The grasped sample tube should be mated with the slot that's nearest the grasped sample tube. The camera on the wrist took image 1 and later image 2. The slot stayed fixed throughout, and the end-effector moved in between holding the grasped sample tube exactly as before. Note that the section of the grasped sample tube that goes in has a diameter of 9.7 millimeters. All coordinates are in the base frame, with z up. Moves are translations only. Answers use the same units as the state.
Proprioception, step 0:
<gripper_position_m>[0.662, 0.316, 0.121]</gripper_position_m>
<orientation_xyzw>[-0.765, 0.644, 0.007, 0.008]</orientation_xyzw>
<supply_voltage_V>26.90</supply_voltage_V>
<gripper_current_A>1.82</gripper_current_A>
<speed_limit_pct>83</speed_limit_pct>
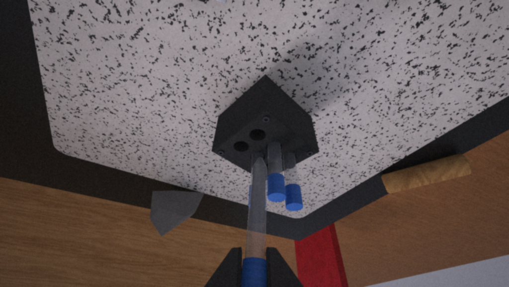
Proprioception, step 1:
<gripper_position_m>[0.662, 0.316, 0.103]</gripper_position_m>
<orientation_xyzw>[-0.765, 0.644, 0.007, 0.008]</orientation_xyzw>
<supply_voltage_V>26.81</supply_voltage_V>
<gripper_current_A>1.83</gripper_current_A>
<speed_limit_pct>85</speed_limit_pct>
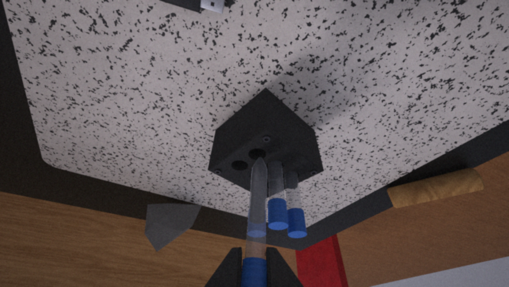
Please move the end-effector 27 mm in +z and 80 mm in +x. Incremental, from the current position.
[0.080, 0.000, 0.027]

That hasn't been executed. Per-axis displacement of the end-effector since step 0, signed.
[0.000, 0.000, -0.018]

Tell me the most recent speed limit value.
85%
